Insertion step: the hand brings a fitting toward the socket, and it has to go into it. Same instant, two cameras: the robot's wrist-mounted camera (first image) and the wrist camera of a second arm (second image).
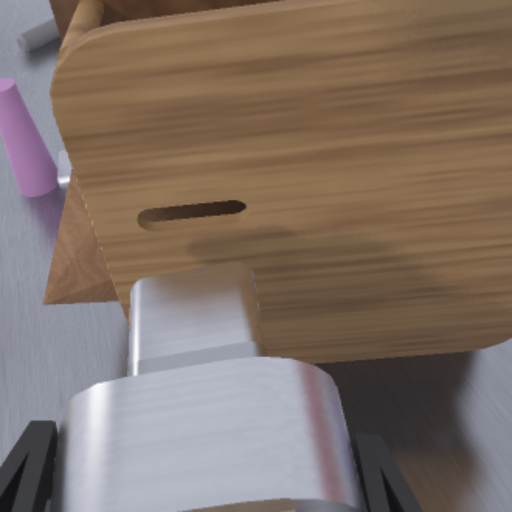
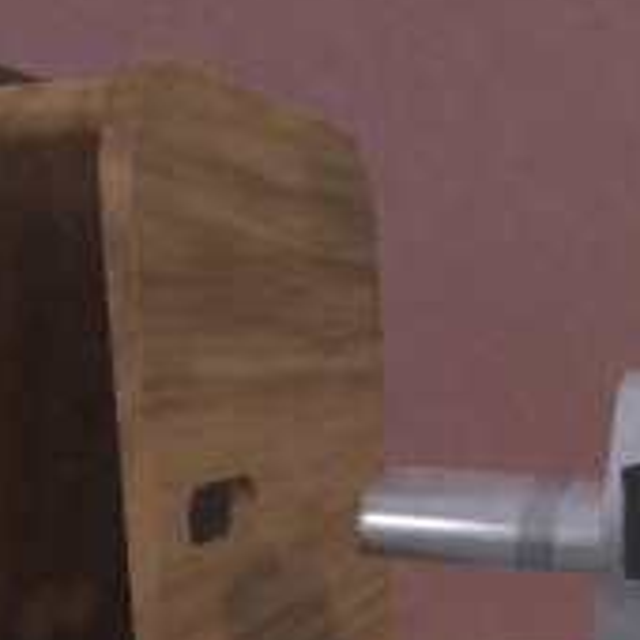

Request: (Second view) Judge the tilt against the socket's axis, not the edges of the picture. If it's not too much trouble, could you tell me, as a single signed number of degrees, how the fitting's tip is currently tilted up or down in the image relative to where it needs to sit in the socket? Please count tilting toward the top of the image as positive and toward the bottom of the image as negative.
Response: +5°

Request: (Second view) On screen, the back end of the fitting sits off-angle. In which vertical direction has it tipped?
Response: Down

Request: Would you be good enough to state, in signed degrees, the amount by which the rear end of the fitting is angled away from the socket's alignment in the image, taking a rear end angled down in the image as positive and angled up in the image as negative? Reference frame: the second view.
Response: +5°

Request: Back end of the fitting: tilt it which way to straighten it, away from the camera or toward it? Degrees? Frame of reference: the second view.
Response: Toward the camera, 3°
